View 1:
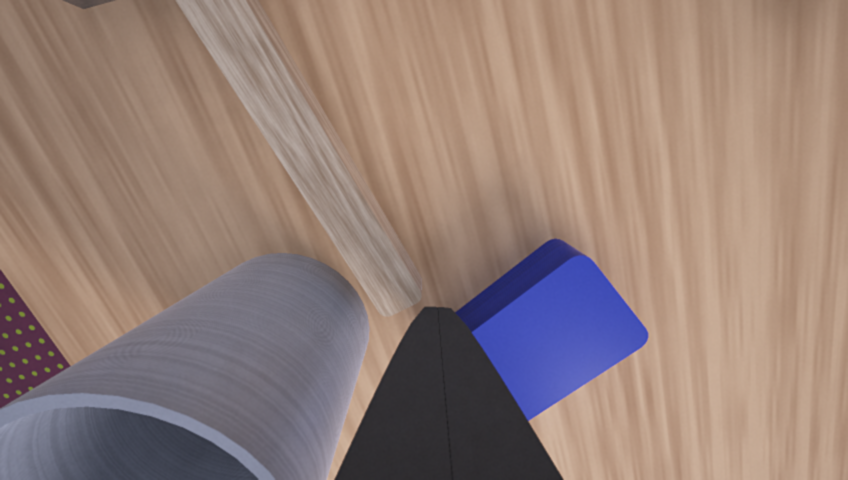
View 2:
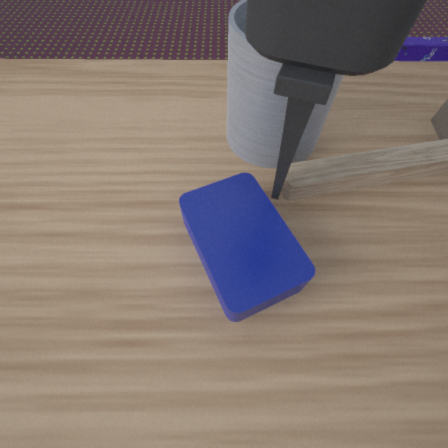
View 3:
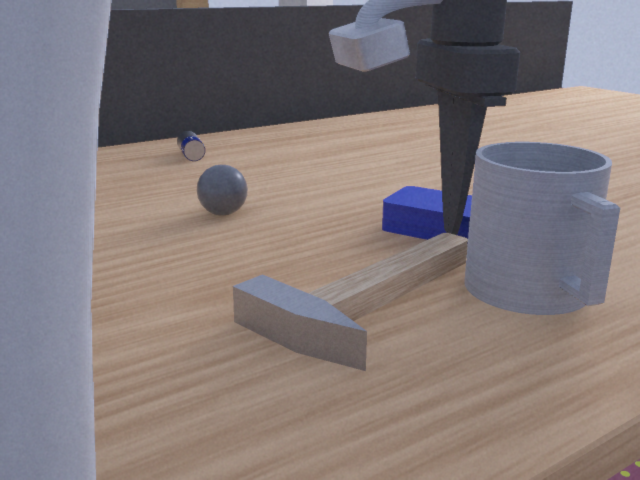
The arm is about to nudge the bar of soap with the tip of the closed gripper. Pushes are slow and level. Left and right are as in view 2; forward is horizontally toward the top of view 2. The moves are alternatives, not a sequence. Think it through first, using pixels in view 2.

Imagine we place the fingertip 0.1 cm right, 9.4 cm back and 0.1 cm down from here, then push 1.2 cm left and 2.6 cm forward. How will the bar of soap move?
Center of mass: [240, 241]
Path: [294, 327] to [269, 283]
Looking along the push, its line passes 0.3 cm right of the center of mass.
That leaves almost no lever to turn it.
Answer: It slides along with almost no turn.

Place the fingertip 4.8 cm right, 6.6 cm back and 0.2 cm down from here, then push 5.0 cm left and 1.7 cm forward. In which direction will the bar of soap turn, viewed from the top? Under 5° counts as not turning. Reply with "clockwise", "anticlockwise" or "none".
Center of mass: [240, 241]
Path: [362, 280] to [280, 255]
Looking along the push, its line passes 0.1 cm left of the center of mass.
The fingertip meets that side 44° from head-on, so it slides along it, and the force ends up left of the center of mass.
That turns it clockwise.
Answer: clockwise

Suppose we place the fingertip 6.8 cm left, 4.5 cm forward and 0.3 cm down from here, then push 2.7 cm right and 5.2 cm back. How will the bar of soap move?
Center of mass: [240, 241]
Path: [189, 152] to [221, 203]
Looking along the push, its line passes 0.3 cm left of the center of mass.
That leaves almost no lever to turn it.
Answer: It slides along with almost no turn.

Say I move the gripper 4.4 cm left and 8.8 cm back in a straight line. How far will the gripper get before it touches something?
Path of the gripper's tip: [276, 193] to [214, 316]
Height above the table: 1.4 cm to 1.4 cm
After 0.6 cm, a finger hits the bar of soap at [268, 199].
Answer: About 0.6 cm

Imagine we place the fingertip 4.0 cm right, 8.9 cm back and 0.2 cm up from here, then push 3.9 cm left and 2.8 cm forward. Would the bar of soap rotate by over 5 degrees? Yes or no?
Center of mass: [240, 241]
Path: [362, 316] to [288, 269]
The line of the push goes through the center of mass.
That leaves almost no lever to turn it.
Answer: No
